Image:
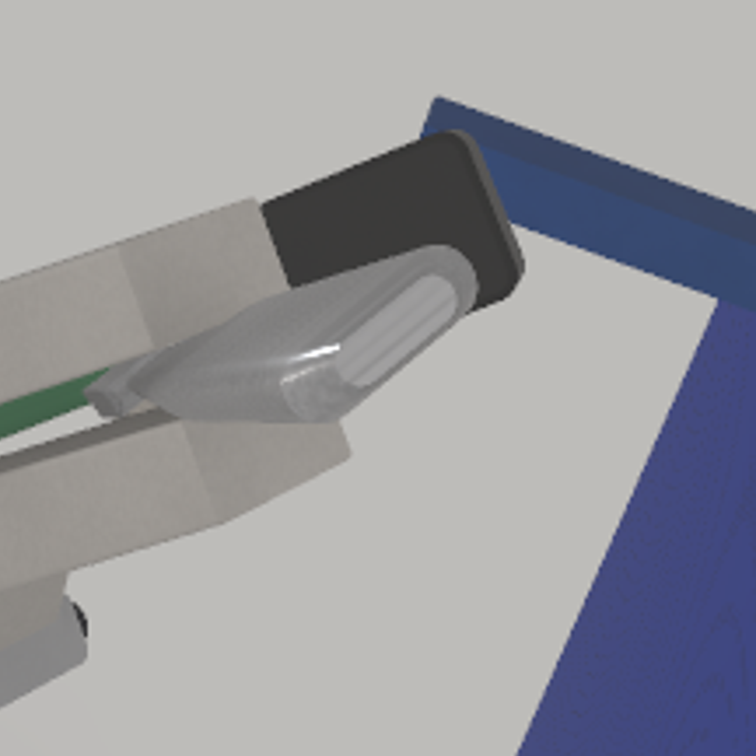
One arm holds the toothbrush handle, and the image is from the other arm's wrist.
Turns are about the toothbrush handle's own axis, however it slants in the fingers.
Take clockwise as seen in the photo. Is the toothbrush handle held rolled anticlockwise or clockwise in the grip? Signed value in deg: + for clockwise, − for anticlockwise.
-17.0
